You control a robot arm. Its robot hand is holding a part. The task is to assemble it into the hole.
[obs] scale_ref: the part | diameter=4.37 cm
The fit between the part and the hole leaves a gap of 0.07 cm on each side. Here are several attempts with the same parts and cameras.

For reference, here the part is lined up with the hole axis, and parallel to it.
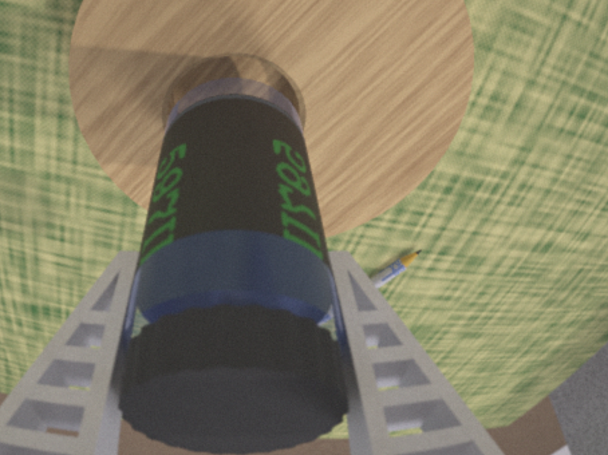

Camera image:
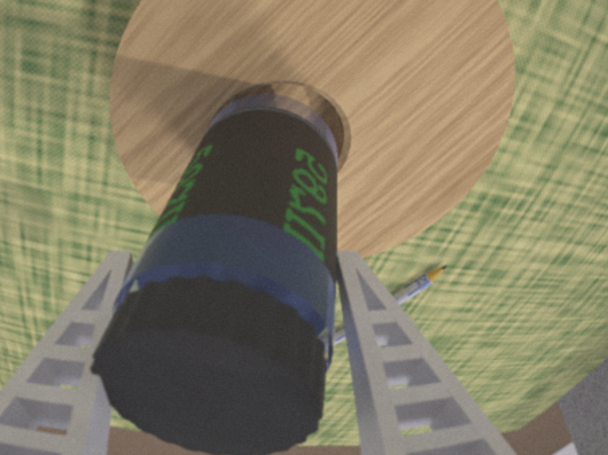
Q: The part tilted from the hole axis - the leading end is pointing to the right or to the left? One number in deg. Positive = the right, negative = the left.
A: 10
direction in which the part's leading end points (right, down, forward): [0.19, -0.42, 0.89]
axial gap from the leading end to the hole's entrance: 4.5 mm
